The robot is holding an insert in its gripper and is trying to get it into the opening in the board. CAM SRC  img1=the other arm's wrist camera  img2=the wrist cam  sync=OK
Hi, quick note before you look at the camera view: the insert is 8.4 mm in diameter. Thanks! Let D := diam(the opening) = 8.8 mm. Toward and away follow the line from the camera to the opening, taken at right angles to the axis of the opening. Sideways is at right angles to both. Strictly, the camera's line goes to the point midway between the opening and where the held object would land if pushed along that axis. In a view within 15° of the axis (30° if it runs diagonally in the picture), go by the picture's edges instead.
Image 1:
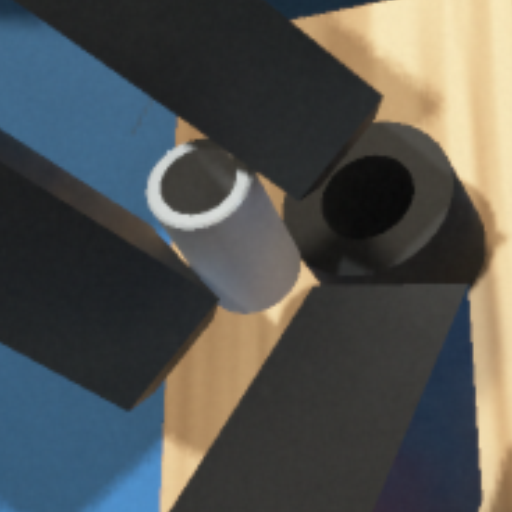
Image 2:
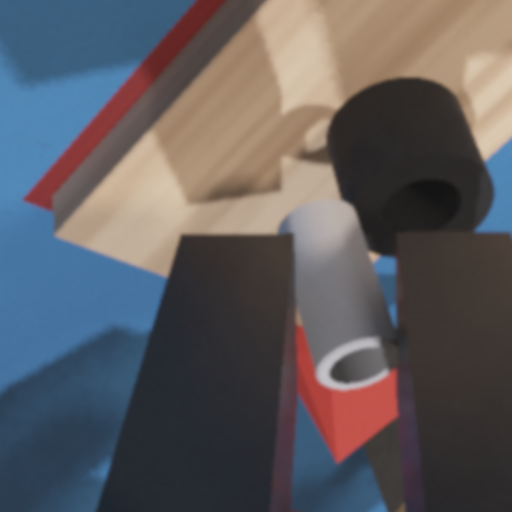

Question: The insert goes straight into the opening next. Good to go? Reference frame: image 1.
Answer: Not yet. Swing the insert's rear end 4 degrees left and 4 degrees farther from the camera, pivoting on its tip. Shift the insert 11.8 mm right. Then slide it straight in.
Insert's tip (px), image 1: (253,270)
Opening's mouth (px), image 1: (367,196)
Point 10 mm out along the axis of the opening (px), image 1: (332,142)
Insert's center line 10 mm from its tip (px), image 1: (221,219)
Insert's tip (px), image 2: (316,225)
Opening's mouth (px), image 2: (421,208)
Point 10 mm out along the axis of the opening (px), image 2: (446,281)
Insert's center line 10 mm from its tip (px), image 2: (342,306)
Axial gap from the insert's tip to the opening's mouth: 1.8 mm
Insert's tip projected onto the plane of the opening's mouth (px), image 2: (313,213)
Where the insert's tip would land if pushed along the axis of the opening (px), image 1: (260,279)
